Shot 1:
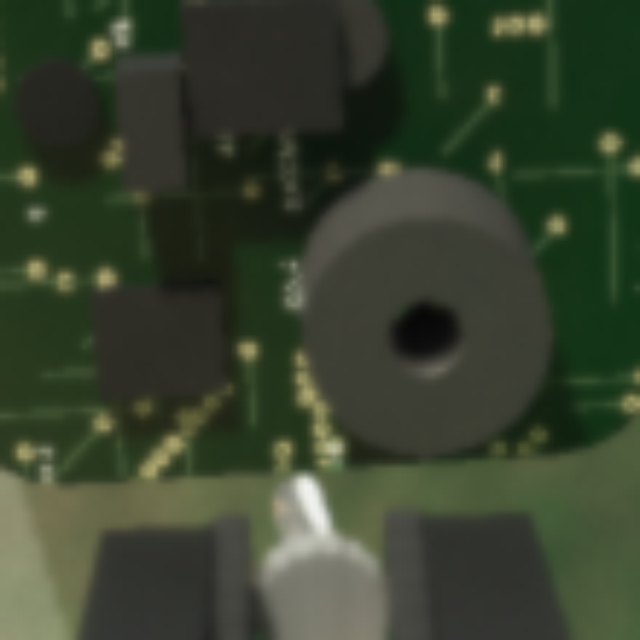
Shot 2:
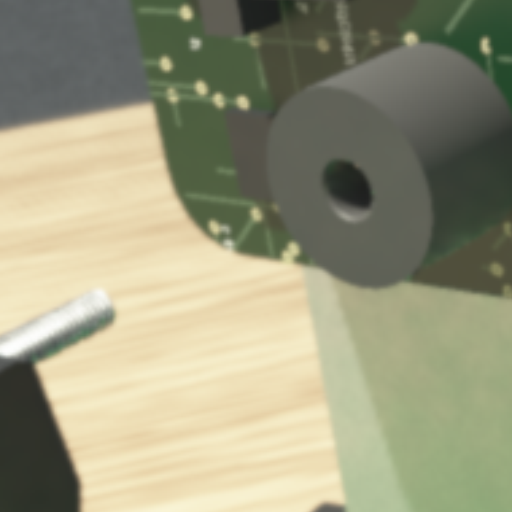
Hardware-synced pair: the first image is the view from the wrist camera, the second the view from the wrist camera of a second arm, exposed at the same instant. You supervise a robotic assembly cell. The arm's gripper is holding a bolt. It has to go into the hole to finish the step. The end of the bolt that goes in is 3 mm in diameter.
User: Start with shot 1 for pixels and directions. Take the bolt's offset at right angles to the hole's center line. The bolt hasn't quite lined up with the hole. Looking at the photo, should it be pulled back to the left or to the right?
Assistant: It should be pulled back to the right.

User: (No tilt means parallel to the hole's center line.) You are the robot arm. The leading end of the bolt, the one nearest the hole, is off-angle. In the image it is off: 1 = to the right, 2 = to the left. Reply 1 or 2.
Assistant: 2

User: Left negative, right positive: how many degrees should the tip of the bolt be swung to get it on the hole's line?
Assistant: 4°

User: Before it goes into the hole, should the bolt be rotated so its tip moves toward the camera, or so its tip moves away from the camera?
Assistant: It should be rotated so its tip moves toward the camera.

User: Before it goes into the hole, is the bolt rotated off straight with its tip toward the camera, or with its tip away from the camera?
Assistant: It's rotated with its tip away from the camera.

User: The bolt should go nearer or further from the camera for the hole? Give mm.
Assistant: Nearer, 3.2 mm.
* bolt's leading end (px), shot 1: (298, 501)
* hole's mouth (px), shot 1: (426, 337)
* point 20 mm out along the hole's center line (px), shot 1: (443, 445)
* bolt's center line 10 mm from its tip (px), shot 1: (310, 560)
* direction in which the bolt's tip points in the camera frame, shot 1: [-0.09, -0.25, 0.96]
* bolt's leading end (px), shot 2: (101, 308)
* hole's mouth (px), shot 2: (347, 190)
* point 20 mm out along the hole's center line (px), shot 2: (162, 286)
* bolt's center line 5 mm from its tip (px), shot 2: (52, 333)
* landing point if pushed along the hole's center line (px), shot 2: (271, 221)
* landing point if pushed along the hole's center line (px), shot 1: (297, 396)
